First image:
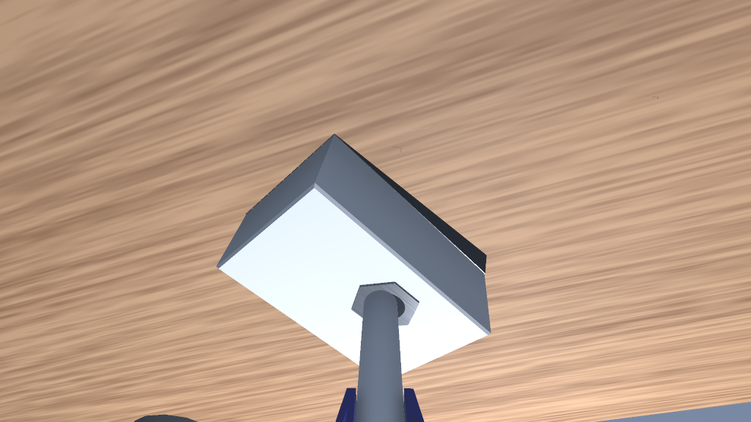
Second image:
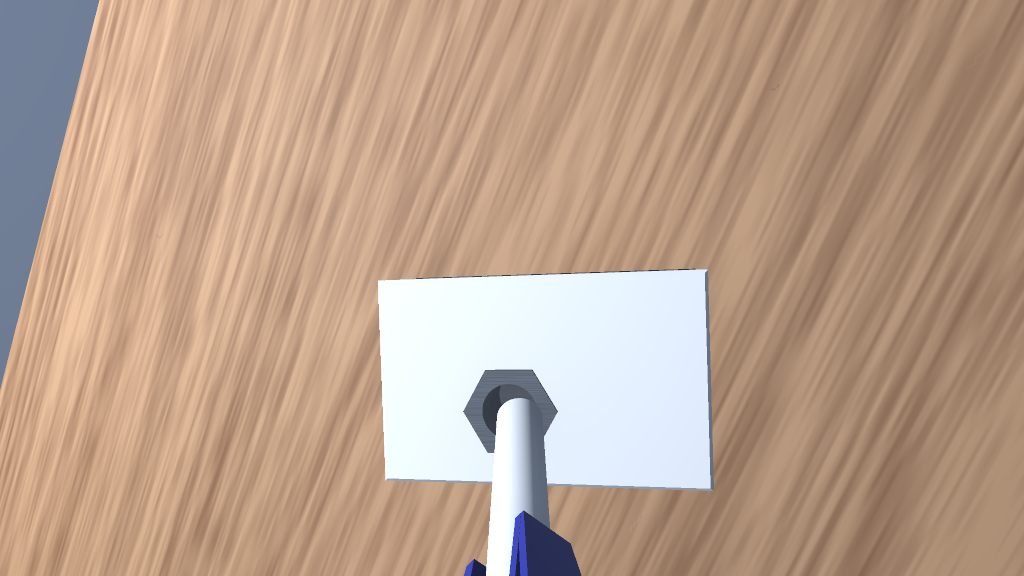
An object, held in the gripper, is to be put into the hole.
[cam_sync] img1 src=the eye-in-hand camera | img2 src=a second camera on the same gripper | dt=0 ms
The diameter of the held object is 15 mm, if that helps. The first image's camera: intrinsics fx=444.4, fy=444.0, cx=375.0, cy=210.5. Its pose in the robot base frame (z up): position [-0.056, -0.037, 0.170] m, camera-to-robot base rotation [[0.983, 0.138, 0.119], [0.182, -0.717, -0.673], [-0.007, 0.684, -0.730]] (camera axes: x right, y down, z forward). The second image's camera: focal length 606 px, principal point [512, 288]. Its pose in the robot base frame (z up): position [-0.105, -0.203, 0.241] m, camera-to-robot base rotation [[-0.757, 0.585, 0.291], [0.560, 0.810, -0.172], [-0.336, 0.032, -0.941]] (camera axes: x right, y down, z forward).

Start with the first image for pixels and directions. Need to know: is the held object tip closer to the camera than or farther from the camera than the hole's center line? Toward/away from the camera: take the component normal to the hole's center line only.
Closer

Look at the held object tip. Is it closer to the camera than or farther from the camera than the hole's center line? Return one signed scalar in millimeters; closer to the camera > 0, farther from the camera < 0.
3.7

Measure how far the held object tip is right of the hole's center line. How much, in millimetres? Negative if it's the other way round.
-2.0

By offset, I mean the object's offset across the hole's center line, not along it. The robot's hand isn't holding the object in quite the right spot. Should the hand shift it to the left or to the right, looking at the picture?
It should shift it to the right.

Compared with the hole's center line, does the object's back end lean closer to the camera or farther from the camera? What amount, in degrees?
Closer, 19°

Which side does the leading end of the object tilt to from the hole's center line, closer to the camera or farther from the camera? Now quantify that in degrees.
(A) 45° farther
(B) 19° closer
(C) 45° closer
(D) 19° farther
D

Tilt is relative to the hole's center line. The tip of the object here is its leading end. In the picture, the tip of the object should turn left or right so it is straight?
right
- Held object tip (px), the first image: [380, 305]
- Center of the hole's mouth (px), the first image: [384, 306]
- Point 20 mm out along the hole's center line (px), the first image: [379, 343]
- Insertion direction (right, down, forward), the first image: [0.12, -0.60, 0.79]
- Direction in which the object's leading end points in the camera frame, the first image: [0.01, -0.31, 0.95]
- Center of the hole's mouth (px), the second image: [509, 411]
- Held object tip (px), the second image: [519, 418]
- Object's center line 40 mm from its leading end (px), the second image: [519, 496]
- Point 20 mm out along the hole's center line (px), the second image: [496, 427]
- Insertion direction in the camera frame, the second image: [0.19, -0.03, 0.98]
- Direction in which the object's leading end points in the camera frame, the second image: [0.01, -0.31, 0.95]
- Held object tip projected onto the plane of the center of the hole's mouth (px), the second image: [521, 416]
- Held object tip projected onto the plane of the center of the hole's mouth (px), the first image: [381, 300]
